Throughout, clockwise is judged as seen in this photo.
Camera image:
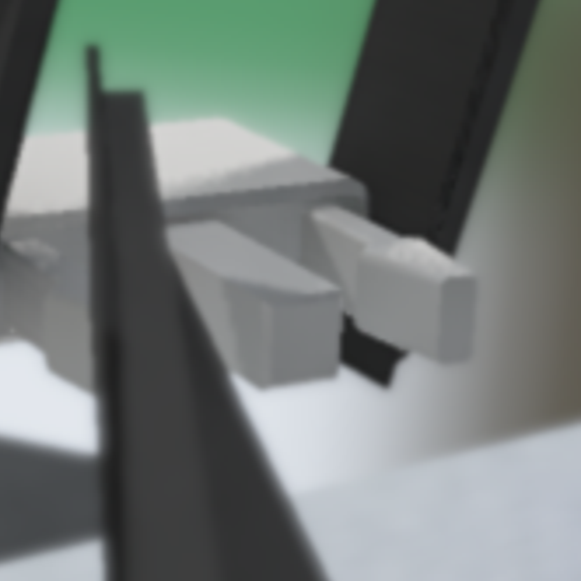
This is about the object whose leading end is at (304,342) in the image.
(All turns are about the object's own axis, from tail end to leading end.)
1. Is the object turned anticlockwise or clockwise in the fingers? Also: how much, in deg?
Anticlockwise, 17°
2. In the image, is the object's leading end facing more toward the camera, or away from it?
Toward
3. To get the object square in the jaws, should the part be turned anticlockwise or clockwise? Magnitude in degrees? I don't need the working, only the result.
Clockwise, 17°
